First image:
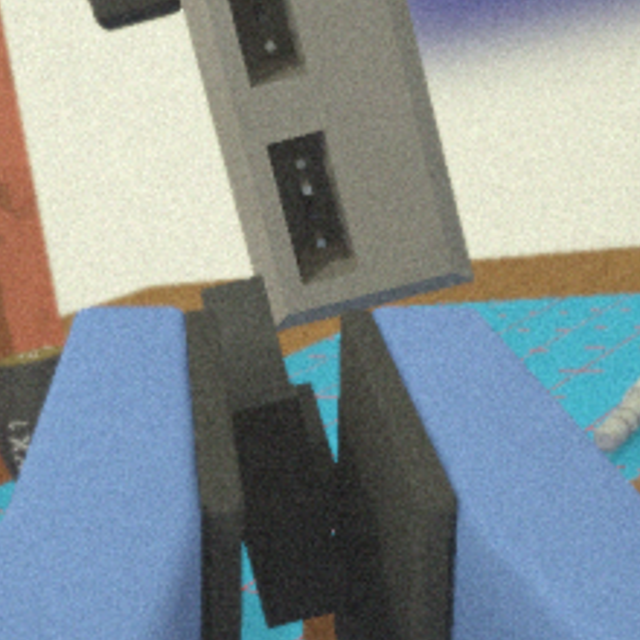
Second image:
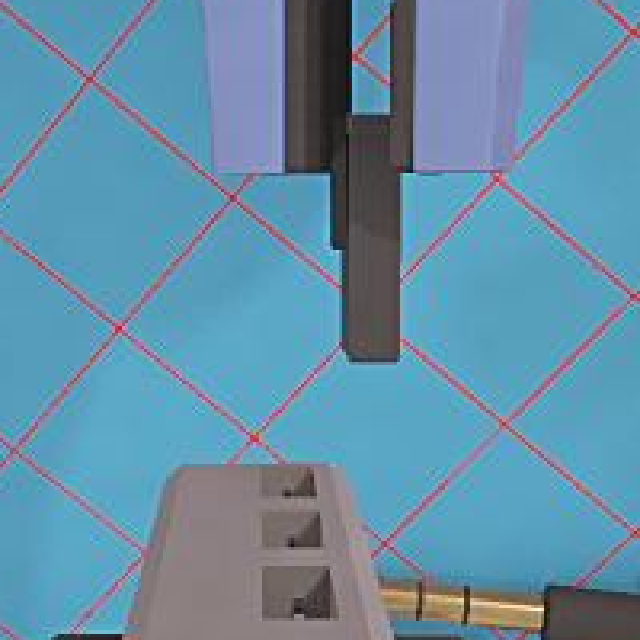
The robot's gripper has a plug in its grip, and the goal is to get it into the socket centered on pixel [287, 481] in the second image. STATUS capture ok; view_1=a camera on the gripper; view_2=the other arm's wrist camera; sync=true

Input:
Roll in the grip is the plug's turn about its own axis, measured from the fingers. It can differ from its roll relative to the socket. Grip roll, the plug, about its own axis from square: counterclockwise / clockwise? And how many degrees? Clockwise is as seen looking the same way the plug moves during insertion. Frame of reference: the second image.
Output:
15° counterclockwise
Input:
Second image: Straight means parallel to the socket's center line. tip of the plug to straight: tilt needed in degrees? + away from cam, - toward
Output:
+2°
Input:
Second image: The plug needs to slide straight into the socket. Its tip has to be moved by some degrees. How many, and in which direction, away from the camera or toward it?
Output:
2 degrees, away from the camera.
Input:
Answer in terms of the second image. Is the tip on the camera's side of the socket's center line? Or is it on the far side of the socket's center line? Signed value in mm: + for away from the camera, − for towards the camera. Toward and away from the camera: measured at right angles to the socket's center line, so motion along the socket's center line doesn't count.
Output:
7.4
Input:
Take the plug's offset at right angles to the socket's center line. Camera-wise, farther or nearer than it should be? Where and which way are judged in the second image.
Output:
Farther
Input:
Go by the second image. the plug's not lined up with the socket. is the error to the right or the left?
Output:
to the right
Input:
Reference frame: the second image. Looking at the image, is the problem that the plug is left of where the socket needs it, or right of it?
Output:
It's right of it.
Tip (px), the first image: [250, 355]
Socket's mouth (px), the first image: [313, 208]
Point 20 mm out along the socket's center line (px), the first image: [348, 283]
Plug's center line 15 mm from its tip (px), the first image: [268, 445]
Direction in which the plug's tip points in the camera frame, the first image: [0.00, -0.16, 0.99]
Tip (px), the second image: [369, 355]
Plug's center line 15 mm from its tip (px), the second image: [370, 206]
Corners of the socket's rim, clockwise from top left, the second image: [260, 467], [311, 467], [317, 497], [261, 497]
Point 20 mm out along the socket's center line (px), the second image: [286, 277]
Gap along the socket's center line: 11.4 mm
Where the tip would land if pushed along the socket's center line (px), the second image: [368, 466]
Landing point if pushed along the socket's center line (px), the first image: [240, 306]
